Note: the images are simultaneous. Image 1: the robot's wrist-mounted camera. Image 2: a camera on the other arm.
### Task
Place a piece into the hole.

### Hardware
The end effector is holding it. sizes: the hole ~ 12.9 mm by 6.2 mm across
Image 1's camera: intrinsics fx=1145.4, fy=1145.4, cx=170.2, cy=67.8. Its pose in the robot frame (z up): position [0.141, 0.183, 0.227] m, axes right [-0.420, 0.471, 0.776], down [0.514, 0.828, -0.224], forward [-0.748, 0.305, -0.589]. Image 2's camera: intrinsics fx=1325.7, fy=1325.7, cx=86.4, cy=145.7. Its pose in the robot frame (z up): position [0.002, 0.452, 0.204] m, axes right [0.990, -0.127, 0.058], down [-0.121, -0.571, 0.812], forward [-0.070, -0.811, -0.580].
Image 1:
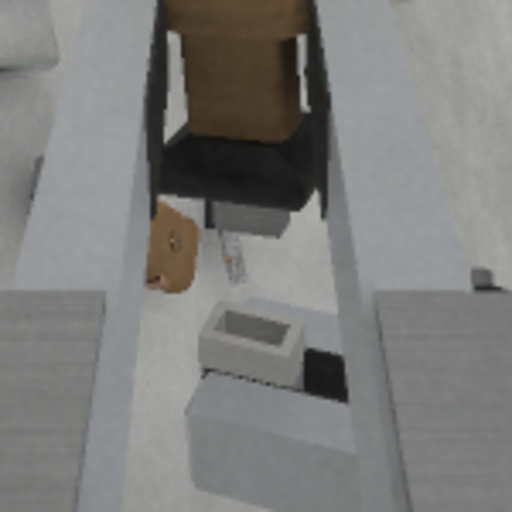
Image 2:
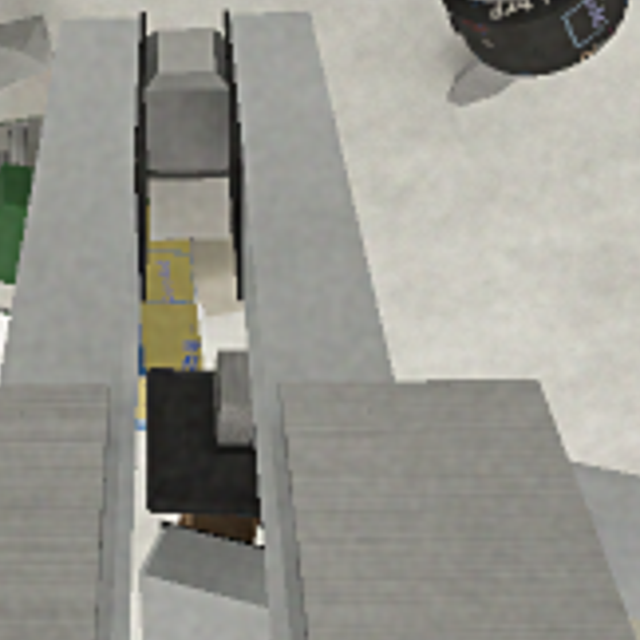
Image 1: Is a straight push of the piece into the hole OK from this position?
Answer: Not yet. Tilt the piece's back end 3.6 deg to the right and 6.6 deg toward the viewer, pivoting on its tip. Shift the piece 7 mm away from the viewer. Then push it straight in.

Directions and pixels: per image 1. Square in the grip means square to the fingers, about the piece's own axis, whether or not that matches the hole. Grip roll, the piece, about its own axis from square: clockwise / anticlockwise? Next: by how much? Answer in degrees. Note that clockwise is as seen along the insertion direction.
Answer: clockwise, 21.0 deg
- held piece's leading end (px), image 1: [252, 227]
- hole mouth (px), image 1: [252, 327]
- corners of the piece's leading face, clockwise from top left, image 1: [227, 216], [289, 224], [279, 238], [216, 229]
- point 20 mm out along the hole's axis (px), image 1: [251, 239]
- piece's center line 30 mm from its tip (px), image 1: [240, 60]
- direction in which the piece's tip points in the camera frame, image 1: [0.09, 0.93, 0.37]
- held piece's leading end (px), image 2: [236, 375]
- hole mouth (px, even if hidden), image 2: [189, 206]
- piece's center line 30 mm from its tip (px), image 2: [219, 512]
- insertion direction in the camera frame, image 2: [-0.06, -0.88, -0.47]
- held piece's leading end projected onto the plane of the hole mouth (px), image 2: [235, 214]
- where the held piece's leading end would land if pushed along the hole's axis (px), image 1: [253, 353]
